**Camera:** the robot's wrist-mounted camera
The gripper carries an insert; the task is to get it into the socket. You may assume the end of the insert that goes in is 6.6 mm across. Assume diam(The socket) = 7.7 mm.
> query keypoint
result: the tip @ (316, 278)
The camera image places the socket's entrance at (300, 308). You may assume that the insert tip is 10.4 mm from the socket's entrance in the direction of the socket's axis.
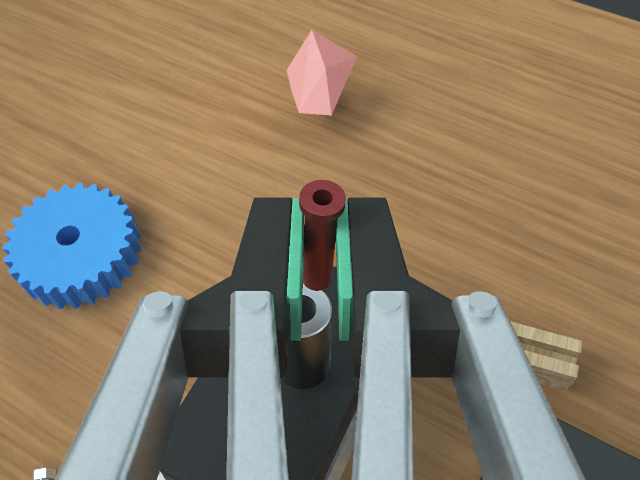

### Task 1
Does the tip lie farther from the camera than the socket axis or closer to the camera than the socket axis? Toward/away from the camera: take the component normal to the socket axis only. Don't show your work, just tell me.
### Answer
farther

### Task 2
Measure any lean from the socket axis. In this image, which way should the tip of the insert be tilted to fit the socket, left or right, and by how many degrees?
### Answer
Right, 2 degrees

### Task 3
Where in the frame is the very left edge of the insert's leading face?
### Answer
(302, 278)

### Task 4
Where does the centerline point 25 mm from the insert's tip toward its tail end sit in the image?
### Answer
(321, 207)

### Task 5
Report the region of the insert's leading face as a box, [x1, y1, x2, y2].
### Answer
[302, 266, 331, 290]

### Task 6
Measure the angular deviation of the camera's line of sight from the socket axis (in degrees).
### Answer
31°

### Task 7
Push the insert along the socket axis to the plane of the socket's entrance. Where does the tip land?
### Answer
(317, 302)

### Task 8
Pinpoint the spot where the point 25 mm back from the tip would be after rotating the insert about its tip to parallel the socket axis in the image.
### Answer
(316, 207)
